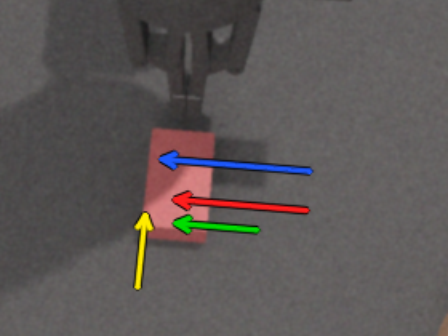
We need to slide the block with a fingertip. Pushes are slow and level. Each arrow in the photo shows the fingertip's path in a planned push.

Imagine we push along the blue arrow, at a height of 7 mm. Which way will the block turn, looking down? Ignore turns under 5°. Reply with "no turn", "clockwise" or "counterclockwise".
counterclockwise
